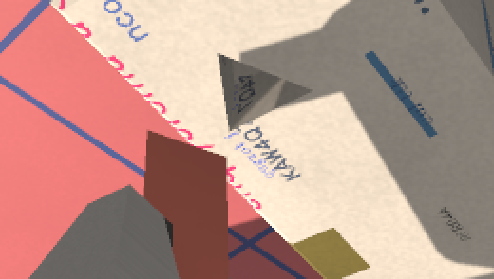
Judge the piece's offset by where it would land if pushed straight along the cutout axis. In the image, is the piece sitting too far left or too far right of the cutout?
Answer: Left

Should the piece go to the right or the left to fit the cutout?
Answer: It should go to the right.

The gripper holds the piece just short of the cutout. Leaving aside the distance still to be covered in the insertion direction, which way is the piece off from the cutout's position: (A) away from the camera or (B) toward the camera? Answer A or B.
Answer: A

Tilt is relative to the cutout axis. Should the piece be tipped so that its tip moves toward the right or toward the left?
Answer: Its tip should move toward the right.

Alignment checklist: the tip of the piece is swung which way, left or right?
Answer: left

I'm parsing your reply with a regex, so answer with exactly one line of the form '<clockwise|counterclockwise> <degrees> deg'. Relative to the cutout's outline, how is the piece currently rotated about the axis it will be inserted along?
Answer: clockwise 4 deg
